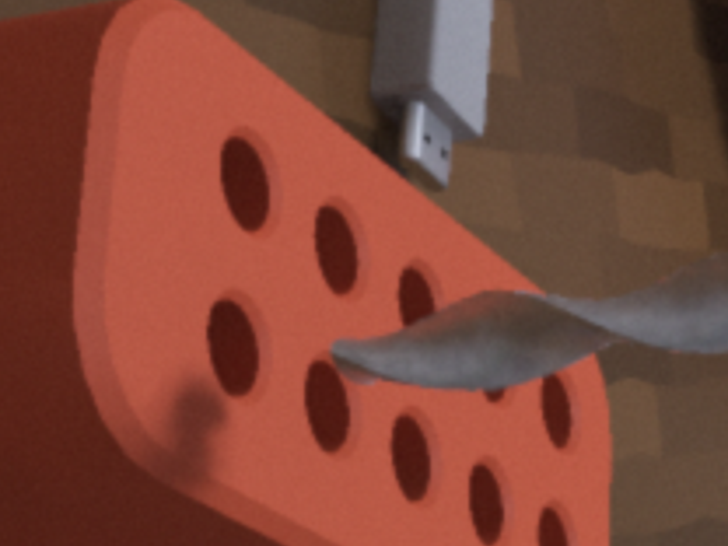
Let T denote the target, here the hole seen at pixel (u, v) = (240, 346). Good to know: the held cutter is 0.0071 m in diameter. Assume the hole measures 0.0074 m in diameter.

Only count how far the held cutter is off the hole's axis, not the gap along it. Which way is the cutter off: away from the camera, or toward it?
toward
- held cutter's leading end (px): (354, 361)
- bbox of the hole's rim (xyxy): [212, 297, 267, 396]
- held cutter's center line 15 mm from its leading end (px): (555, 329)
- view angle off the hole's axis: 61°
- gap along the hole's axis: 11.2 mm
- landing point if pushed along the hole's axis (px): (208, 385)
